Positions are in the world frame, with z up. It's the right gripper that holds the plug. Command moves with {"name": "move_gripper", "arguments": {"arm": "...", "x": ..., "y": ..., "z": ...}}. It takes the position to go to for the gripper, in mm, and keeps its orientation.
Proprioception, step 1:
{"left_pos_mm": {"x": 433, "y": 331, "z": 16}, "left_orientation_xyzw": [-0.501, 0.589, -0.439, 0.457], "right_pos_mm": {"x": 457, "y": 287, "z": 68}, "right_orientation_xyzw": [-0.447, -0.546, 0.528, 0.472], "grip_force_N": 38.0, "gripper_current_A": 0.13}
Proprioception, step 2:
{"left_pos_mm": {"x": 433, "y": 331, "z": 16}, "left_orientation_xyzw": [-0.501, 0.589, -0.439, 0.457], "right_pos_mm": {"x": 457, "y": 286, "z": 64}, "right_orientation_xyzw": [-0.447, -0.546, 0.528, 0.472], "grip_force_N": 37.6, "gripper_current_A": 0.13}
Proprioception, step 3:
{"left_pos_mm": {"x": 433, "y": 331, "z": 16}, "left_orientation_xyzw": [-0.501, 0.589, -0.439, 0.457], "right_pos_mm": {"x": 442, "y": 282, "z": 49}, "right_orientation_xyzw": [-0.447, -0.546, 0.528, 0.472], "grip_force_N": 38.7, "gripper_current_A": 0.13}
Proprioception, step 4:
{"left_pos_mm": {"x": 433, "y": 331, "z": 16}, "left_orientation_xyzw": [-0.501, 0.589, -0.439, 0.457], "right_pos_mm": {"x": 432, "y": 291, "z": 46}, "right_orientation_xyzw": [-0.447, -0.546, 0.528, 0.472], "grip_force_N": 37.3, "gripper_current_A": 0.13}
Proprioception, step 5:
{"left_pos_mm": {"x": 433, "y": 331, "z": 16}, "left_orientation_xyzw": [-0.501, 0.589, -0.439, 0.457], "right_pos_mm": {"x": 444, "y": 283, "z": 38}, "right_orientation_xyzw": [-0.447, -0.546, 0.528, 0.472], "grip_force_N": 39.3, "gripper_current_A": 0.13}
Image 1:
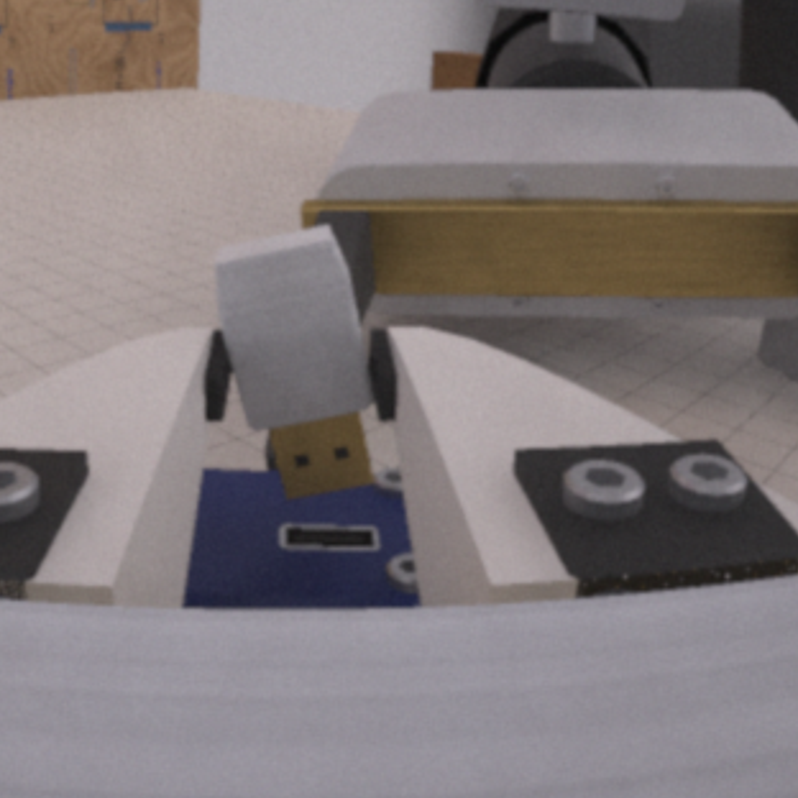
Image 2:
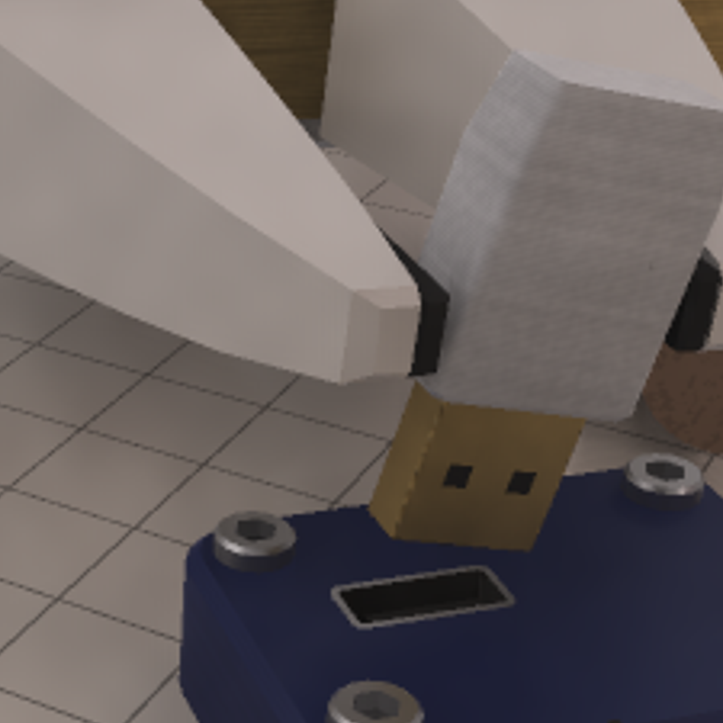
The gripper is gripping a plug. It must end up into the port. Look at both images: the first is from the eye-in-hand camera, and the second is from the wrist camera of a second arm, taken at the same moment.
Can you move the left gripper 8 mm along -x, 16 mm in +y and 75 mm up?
{"name": "move_gripper", "arguments": {"arm": "left", "x": 425, "y": 347, "z": 91}}
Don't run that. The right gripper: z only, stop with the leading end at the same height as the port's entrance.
{"name": "move_gripper", "arguments": {"arm": "right", "x": 444, "y": 283, "z": 31}}
